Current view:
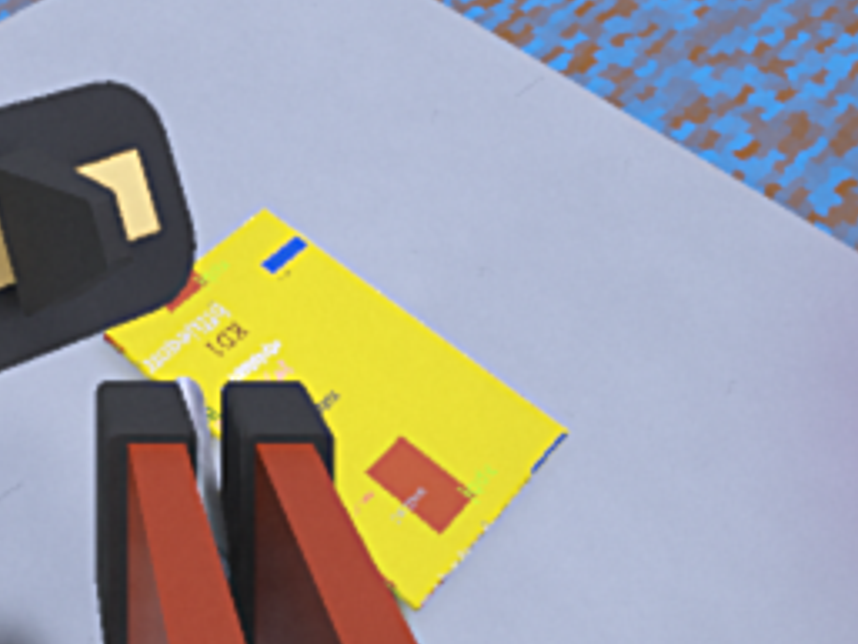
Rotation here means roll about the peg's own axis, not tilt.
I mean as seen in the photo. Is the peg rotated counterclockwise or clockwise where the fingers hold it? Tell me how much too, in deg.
Counterclockwise, 20°
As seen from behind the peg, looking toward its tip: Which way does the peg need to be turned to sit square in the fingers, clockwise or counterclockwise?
Clockwise
